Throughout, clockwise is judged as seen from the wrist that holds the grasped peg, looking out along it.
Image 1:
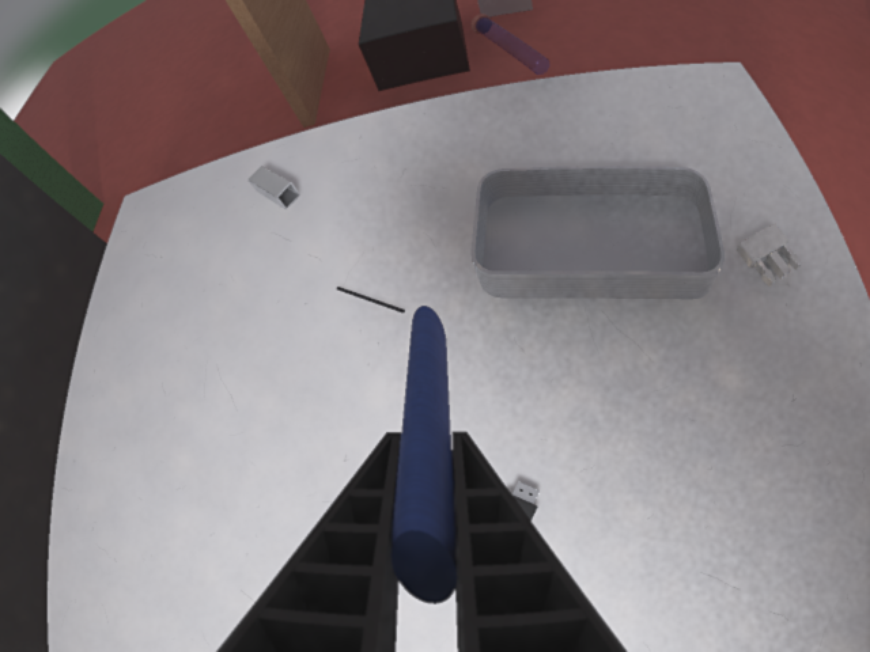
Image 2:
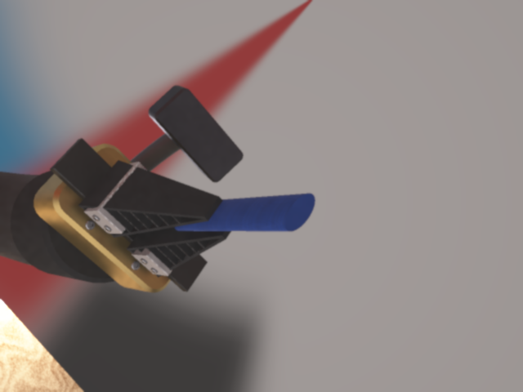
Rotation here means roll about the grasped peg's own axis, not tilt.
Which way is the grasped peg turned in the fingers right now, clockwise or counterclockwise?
Counterclockwise
